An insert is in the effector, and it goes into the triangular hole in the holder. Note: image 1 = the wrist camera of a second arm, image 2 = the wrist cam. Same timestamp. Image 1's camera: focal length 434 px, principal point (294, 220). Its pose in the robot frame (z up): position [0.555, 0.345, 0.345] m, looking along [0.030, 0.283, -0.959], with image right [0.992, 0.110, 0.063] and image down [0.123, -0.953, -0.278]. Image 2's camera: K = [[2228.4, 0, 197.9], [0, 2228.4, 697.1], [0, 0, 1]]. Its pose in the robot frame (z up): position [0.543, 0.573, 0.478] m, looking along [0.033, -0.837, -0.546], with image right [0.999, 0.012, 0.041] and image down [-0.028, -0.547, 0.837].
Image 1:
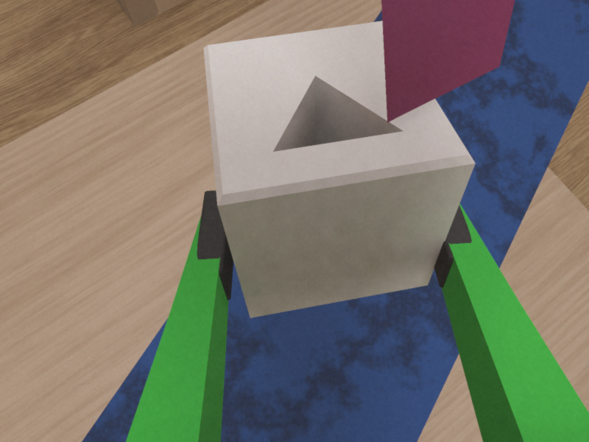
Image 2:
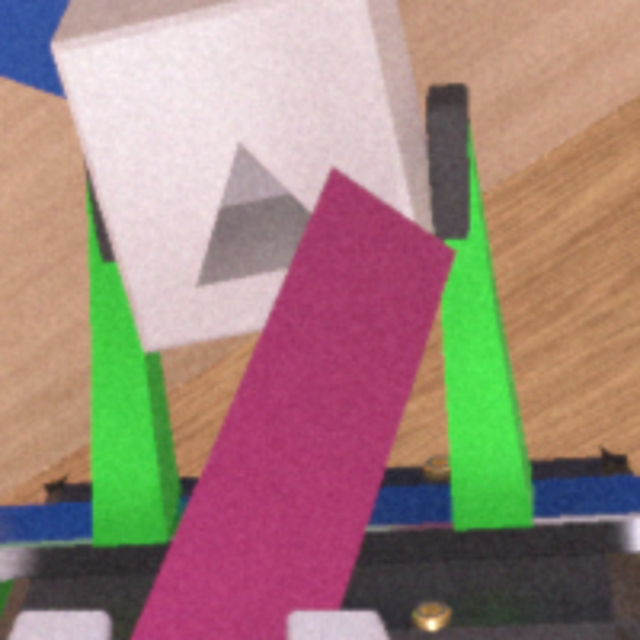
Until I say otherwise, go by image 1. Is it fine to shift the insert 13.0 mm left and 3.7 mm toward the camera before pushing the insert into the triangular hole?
No. Swing the insert's tail end 8° right and 9° away from the camera, pivoting on its tip. Turn it 13° clockwise, as seen from its tail end. Then make that move, and push it straight in.
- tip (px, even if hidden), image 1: (422, 78)
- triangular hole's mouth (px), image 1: (330, 117)
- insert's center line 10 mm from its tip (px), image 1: (425, 17)
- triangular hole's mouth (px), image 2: (262, 229)
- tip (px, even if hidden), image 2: (372, 234)
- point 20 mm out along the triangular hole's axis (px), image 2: (247, 302)
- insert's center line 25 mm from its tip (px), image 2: (326, 355)
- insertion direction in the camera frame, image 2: [0.10, -0.58, 0.81]
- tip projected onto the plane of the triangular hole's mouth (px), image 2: (374, 215)
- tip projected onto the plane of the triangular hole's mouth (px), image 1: (416, 108)
